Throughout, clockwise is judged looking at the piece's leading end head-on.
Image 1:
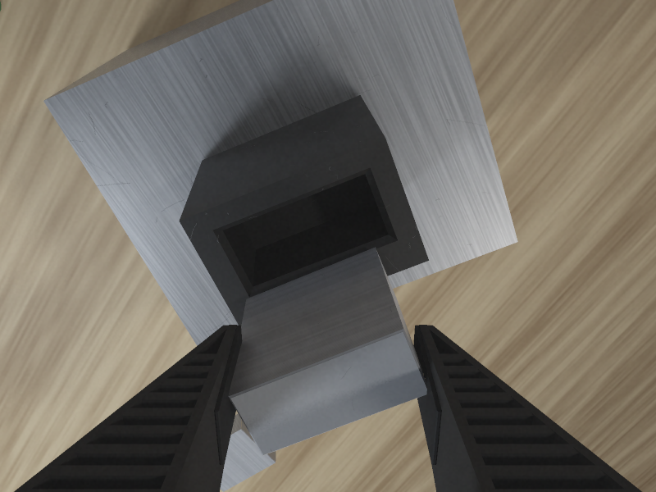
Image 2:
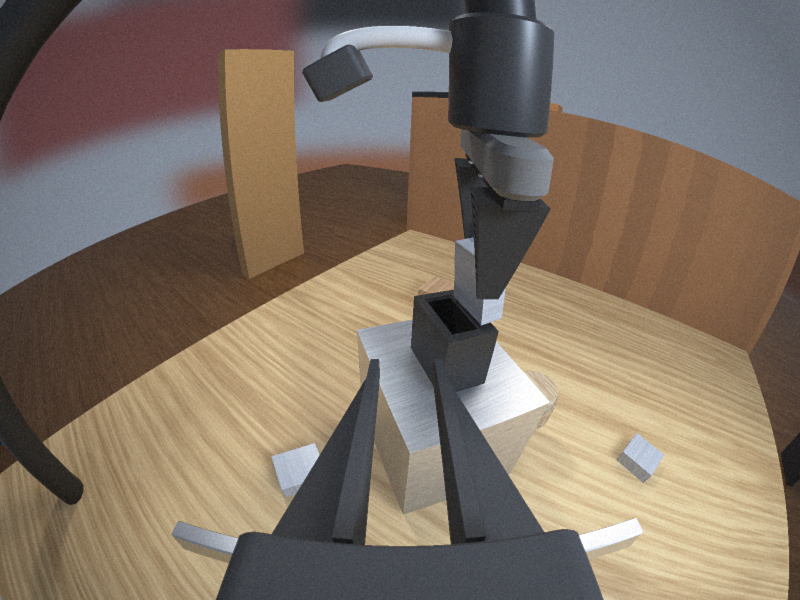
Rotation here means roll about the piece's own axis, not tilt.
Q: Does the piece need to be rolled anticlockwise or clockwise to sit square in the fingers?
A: Anticlockwise
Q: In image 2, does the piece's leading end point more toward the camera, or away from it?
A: Away
